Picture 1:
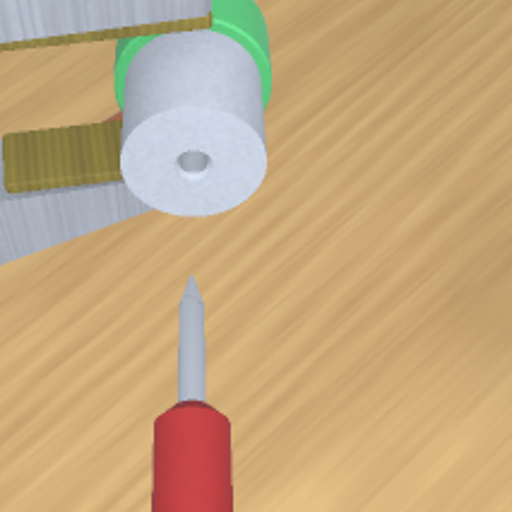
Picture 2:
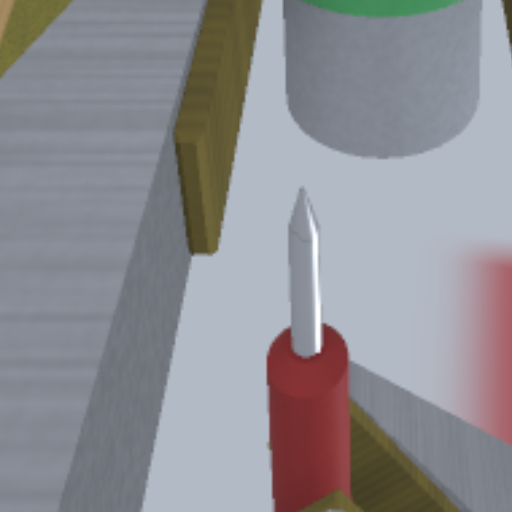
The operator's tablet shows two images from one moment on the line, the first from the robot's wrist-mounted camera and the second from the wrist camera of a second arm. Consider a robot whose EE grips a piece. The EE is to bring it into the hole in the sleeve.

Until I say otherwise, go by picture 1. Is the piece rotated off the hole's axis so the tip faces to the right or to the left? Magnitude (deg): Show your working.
Tip at [191, 275]
20 mm back along its center line: [192, 417]
If it were straight, that would be at [192, 417]
The difference has a component of 0.2 px to the left
At about 8.97 px/mm, that's 0.2 / 8.97 = 0.0 mm
Its tail end leans asin(0.0 / 20) = 0° that way
So: 0 degrees

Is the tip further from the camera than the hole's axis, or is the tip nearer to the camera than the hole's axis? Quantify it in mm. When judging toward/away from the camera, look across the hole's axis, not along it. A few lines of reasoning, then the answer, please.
Picture 1: tip at [191, 275], hole at [193, 165]
Picture 2: tip at [302, 188], hole at [382, 89]
Let g be the gap along the axis, d the offset away from picture 1's camera, and s the offset to the right in picture 1
s ≈ -0.4 mm
In picture 1 it looks 13.3 mm out along the axis: 0.69 g + 0.72 d = 13.3
In picture 2 it looks -7.9 mm across the axis (right is positive): -1.0 d = -7.9
Solving: g = 11.0 mm, d = 7.9 mm
So: 7.9 mm further

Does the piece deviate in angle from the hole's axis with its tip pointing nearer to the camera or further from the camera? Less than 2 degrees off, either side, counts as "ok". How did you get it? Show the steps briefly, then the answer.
If it were straight, the piece would be seen about 52° from end-on
It's seen about 51° from end-on
Its tail end leans 52 - 51 = 1° nearer to the camera, so its tip points further from the camera
So: ok
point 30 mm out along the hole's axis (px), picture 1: [195, 372]
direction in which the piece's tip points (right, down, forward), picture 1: [-0.01, -0.84, 0.54]
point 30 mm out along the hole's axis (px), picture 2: [383, 338]
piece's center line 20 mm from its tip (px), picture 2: [307, 350]
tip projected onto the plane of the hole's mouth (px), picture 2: [299, 92]
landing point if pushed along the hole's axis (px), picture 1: [191, 210]

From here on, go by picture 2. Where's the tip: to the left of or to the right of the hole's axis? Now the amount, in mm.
7.9 mm left

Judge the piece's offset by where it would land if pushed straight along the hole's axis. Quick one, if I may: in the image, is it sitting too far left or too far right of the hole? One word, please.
left
